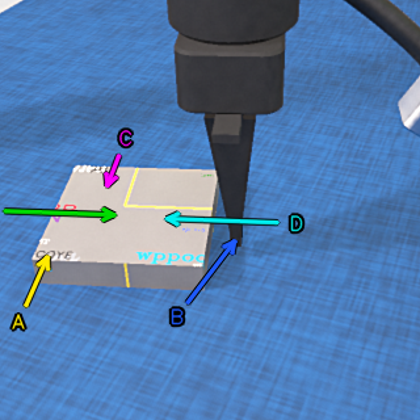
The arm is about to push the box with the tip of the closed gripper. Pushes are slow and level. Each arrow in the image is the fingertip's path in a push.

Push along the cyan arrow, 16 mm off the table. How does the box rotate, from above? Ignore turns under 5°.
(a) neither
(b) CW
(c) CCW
a
